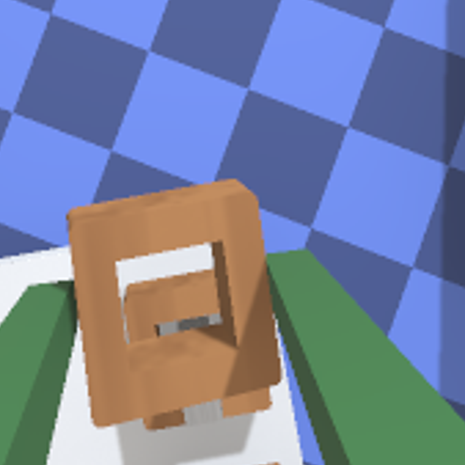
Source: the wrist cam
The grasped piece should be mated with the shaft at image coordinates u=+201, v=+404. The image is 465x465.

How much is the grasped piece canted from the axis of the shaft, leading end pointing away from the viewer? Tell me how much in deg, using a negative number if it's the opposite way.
1
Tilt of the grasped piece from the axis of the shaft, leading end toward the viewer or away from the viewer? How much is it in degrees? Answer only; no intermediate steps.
1° away
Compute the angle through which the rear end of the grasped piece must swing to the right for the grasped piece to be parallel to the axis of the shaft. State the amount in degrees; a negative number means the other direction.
-10
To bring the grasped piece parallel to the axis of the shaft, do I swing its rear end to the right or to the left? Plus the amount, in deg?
10° left
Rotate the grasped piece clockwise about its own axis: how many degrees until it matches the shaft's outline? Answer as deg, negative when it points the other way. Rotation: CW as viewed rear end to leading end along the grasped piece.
-3
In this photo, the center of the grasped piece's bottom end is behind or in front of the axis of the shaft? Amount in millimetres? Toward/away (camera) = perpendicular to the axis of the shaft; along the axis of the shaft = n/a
33.3 mm in front
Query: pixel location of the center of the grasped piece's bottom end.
[165, 282]
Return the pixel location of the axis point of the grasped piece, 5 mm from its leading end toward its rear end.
[171, 294]
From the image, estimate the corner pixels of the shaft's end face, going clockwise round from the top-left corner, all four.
[179, 388], [216, 381], [224, 420], [186, 426]
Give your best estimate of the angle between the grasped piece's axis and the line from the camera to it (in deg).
23
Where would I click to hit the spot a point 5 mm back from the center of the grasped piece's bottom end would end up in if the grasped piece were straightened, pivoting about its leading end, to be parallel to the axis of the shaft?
[166, 295]
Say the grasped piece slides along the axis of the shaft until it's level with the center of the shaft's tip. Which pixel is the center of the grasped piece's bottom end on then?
[165, 231]
